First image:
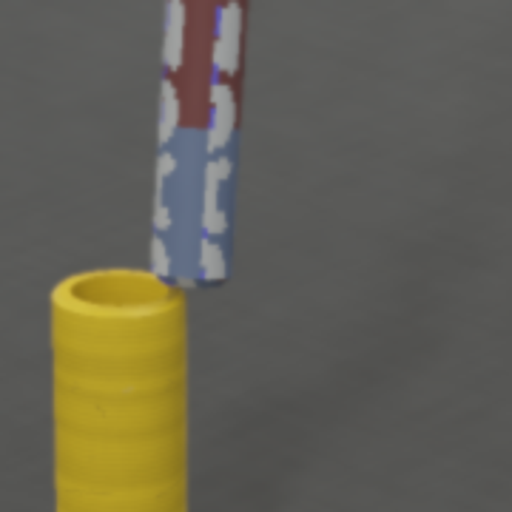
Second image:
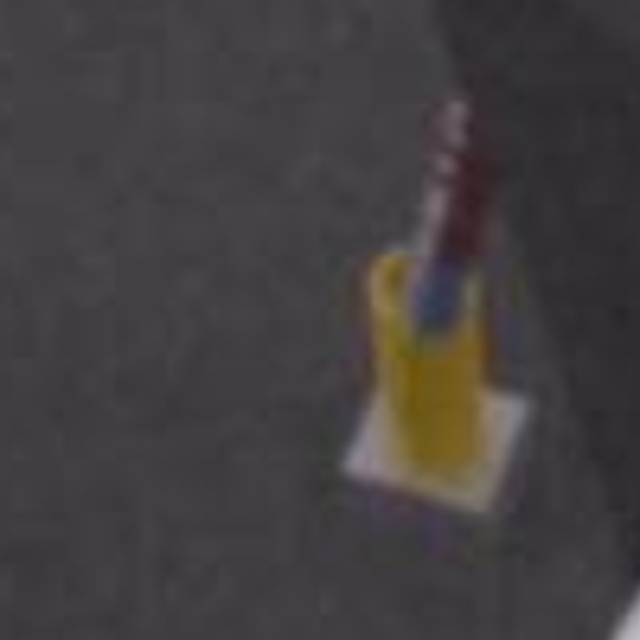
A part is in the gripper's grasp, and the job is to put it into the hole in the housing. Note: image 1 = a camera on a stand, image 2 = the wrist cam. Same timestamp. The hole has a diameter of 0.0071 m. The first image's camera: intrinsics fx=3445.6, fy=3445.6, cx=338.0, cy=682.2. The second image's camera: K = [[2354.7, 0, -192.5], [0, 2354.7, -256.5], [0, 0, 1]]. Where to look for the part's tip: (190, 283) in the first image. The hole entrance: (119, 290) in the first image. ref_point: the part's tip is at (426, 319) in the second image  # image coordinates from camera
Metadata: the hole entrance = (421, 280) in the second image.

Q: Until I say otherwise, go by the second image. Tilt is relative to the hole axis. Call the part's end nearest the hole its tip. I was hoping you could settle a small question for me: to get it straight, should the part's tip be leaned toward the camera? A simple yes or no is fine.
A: Yes
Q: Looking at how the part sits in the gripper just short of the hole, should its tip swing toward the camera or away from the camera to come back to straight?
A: Its tip should swing 3° toward the camera.
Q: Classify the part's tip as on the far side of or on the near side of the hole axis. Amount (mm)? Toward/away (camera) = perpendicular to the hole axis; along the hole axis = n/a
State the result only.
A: 5.2 mm to the near side
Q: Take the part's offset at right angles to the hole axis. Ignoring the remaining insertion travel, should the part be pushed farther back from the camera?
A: Yes.
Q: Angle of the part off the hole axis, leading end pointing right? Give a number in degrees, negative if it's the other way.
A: -12
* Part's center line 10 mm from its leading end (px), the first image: (199, 144)
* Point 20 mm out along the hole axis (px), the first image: (115, 17)
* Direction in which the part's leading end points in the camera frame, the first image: [-0.07, 0.97, 0.23]
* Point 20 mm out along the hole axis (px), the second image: (407, 128)
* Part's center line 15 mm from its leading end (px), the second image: (454, 212)
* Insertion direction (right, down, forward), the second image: [0.21, 0.81, 0.55]
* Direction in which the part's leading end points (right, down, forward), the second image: [0.00, 0.78, 0.62]
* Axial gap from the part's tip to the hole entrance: 0.6 mm
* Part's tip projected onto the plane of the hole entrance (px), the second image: (427, 324)
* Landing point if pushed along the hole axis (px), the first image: (190, 292)
